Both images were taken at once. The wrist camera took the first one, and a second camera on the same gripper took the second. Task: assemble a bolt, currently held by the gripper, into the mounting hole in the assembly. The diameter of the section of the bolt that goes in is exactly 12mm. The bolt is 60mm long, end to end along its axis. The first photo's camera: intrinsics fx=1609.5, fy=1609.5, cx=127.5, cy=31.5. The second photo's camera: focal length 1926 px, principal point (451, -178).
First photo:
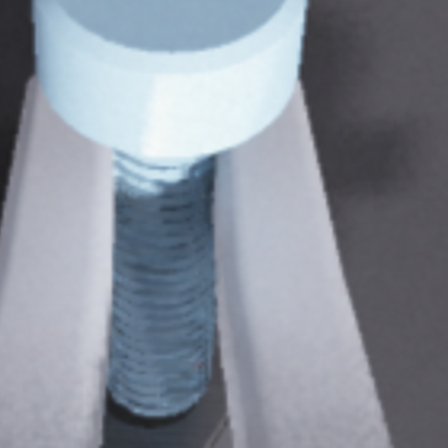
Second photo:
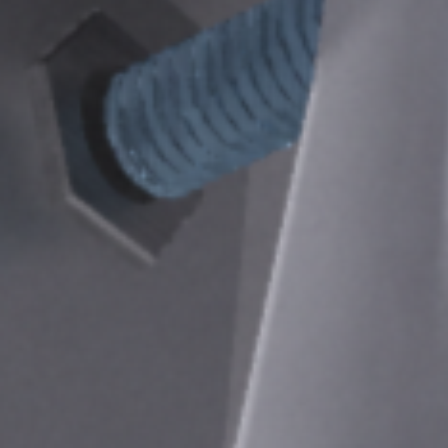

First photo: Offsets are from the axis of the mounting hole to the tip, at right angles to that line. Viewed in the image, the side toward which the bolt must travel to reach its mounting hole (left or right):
Left
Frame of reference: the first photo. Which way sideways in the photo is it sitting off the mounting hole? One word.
right
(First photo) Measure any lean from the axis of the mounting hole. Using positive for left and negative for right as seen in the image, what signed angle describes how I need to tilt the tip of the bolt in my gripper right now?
5°
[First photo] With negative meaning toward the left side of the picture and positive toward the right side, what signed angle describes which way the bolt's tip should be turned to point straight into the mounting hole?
-5°
